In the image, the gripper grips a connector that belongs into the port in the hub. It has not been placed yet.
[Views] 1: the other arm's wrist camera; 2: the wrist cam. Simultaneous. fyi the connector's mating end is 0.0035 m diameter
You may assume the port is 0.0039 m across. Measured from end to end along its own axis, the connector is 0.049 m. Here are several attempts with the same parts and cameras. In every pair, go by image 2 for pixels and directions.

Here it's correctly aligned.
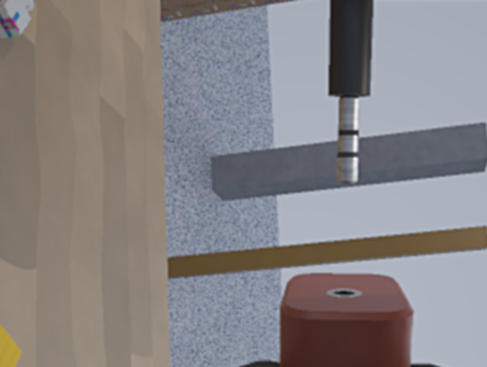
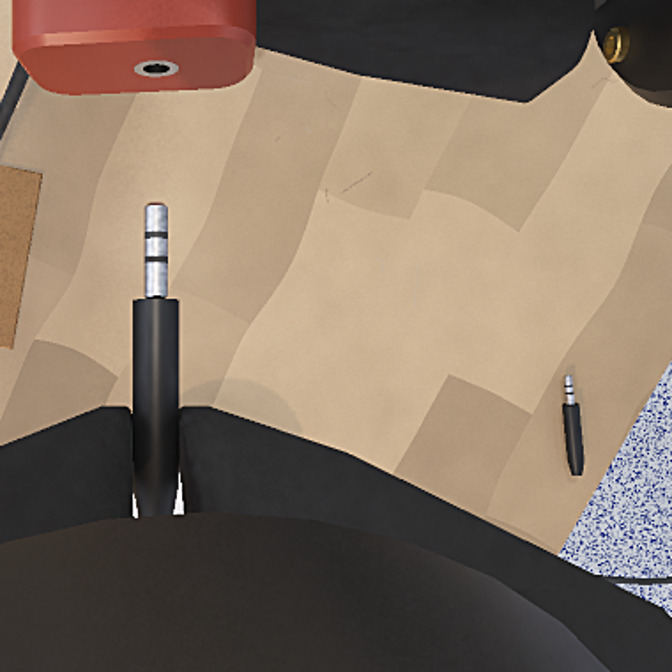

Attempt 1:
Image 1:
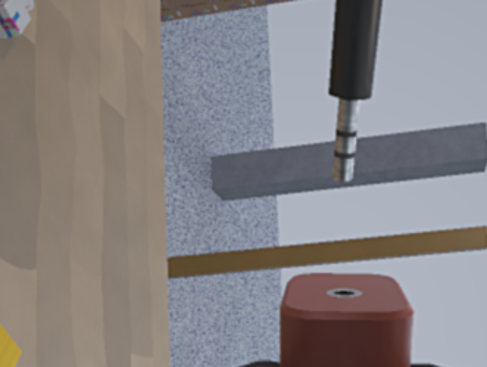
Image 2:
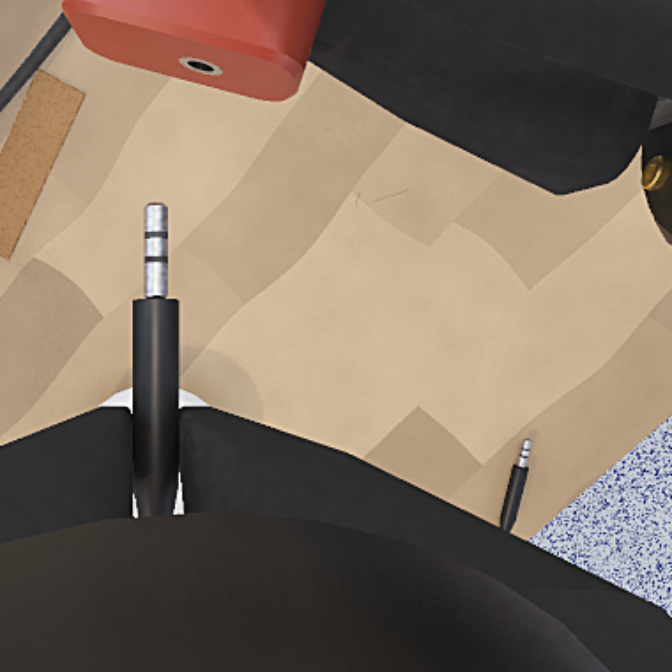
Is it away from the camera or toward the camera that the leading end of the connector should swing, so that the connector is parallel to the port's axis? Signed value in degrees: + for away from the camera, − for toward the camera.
-6
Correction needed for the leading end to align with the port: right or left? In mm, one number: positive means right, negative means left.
0.7
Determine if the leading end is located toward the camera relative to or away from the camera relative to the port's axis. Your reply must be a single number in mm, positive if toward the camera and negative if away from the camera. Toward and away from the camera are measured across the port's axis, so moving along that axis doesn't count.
-1.0
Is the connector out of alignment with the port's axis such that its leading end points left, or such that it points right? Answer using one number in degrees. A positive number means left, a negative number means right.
16
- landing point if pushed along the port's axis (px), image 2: [195, 66]

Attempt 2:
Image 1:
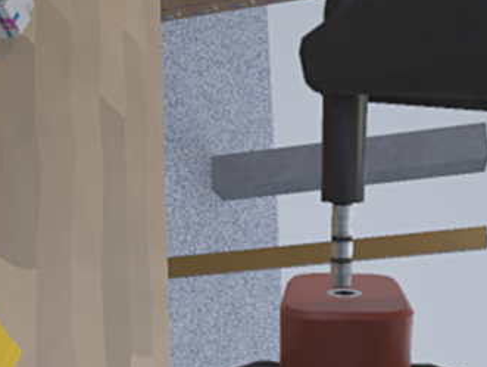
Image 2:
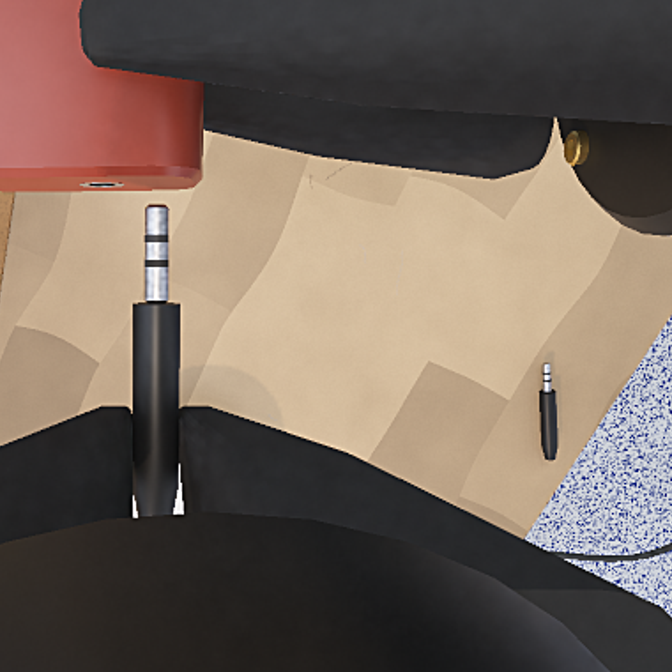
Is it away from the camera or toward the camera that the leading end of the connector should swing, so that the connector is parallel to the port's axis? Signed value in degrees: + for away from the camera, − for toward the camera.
0
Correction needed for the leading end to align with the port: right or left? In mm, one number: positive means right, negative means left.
-7.8
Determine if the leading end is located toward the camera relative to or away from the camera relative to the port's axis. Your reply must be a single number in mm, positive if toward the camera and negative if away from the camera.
0.1
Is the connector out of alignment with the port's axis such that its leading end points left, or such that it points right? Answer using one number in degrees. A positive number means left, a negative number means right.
0
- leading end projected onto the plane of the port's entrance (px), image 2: [157, 184]

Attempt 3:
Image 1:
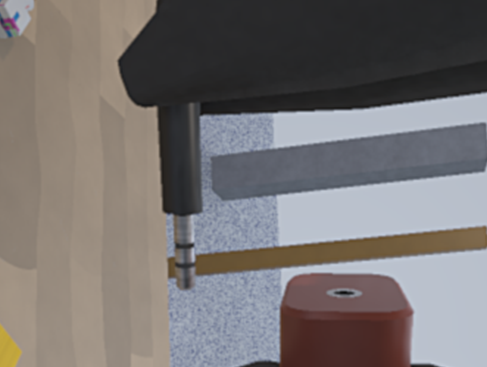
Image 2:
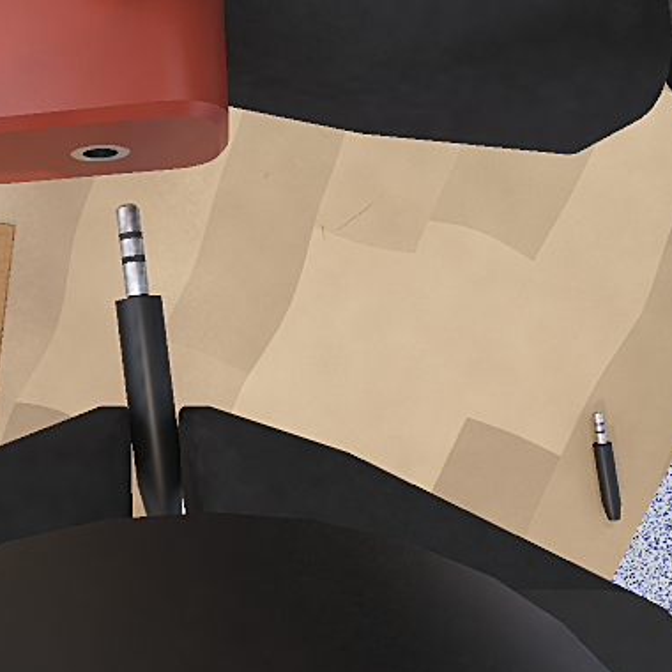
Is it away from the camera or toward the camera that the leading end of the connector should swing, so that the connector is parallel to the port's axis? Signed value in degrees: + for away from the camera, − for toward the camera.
-2
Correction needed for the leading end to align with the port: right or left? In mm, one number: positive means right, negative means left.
-3.0
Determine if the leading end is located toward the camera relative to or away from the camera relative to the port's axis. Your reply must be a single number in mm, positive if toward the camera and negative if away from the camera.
-28.8
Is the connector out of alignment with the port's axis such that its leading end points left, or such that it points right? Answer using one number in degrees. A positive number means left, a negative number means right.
4
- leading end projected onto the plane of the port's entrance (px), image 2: [127, 204]

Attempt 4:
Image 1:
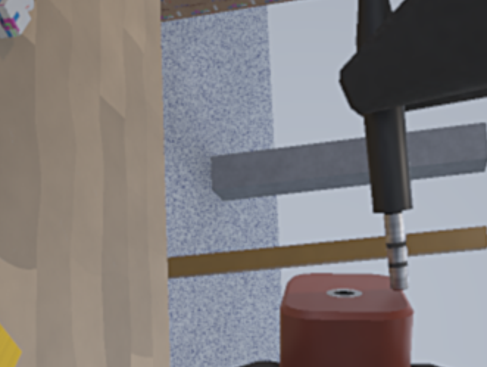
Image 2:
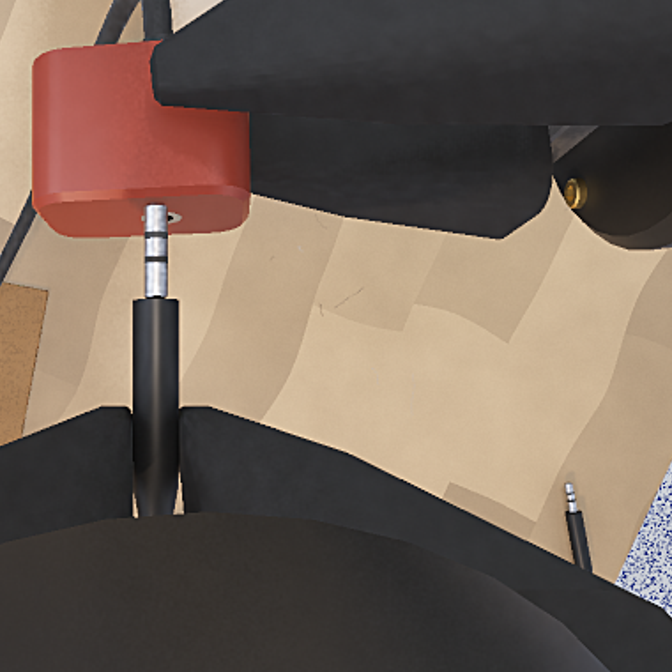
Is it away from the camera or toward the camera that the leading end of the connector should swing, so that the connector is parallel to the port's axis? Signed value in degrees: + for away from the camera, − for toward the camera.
8
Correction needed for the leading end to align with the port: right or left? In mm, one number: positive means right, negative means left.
0.8
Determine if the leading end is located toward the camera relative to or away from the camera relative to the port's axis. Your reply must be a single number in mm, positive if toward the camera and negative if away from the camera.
10.0
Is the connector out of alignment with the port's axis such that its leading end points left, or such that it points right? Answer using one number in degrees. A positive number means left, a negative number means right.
-1
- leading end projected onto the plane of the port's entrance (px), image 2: [156, 198]

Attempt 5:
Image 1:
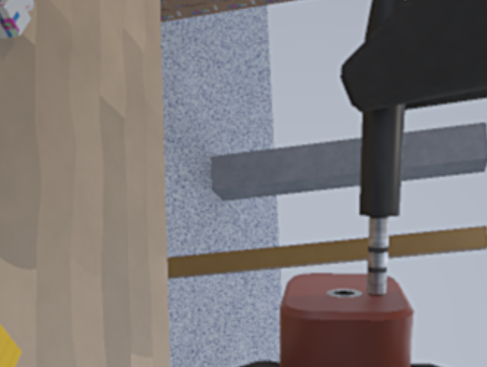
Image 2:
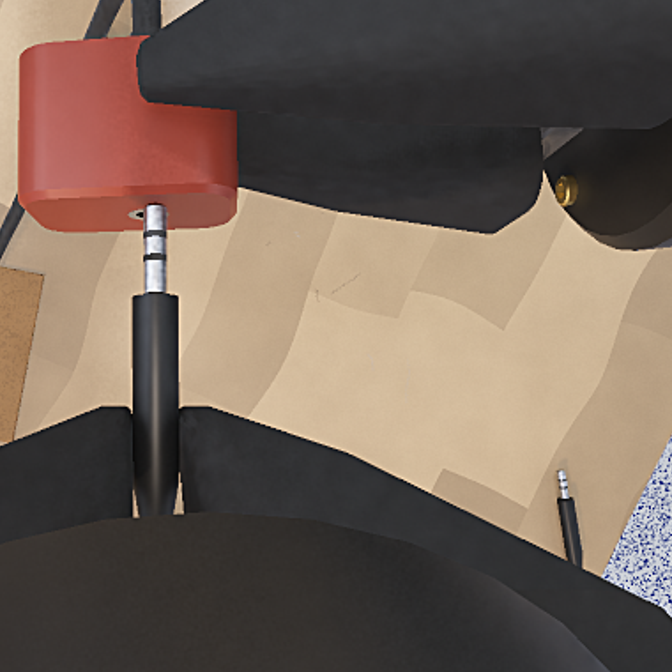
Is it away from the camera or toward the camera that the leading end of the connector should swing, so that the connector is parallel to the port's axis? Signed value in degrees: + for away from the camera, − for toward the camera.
0
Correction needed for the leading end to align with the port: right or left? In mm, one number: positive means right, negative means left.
-1.0
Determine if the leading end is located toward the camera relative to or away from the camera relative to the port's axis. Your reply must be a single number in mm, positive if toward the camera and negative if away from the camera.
5.7
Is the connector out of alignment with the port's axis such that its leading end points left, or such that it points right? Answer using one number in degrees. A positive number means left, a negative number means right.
0
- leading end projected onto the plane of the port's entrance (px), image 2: [155, 204]
